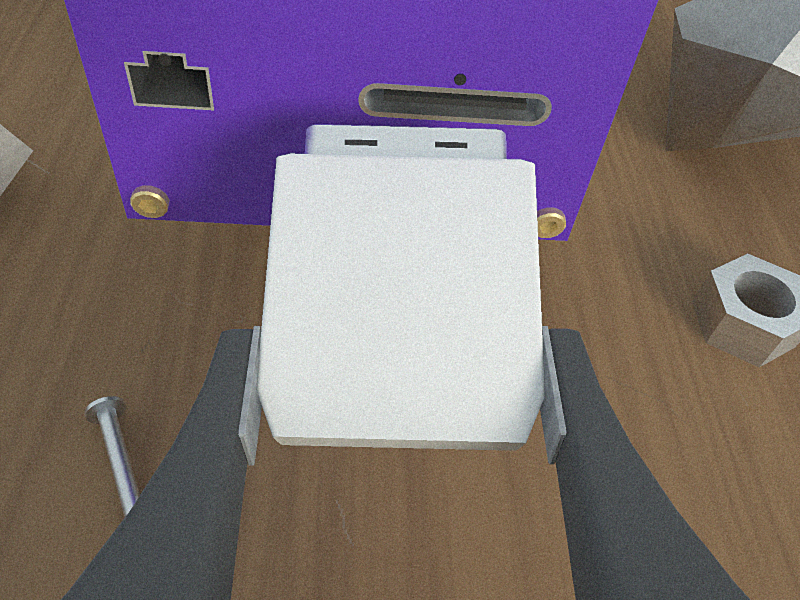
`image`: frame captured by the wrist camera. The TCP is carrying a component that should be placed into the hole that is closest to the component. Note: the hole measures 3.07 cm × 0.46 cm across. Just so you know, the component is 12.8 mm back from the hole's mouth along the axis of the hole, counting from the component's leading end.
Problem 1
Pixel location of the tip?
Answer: [406, 133]
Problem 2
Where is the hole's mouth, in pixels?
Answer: [455, 105]
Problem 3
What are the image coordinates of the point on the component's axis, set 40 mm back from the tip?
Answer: [400, 392]
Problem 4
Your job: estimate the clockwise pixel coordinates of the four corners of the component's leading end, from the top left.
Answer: [307, 123], [505, 128], [501, 143], [310, 138]
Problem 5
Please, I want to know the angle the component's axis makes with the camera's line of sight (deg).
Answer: 58 degrees
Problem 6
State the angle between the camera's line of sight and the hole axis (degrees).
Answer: 36 degrees
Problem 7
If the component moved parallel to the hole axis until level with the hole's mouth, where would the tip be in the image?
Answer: [404, 84]
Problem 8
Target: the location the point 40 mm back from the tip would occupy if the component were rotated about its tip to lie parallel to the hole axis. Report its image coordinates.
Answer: [412, 347]
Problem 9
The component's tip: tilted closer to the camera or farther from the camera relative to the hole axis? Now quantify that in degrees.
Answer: Closer, 20 degrees
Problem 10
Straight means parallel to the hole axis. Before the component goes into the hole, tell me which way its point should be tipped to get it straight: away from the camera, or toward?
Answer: Away
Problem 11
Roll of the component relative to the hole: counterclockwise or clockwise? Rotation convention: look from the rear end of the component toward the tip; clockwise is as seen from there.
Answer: Counterclockwise
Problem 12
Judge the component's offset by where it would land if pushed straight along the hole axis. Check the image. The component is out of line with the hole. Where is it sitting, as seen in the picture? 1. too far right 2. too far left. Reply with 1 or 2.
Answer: 2
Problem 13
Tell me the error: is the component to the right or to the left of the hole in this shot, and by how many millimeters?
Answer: To the left, 8.2 millimeters
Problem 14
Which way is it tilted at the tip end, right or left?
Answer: right
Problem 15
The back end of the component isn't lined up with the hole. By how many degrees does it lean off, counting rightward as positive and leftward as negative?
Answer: -4°
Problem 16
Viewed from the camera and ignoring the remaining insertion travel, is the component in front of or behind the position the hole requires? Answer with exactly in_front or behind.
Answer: in_front
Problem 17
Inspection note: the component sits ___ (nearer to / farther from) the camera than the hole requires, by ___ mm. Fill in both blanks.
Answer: Nearer to, 4.8 mm
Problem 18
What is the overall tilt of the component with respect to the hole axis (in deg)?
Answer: 20 degrees
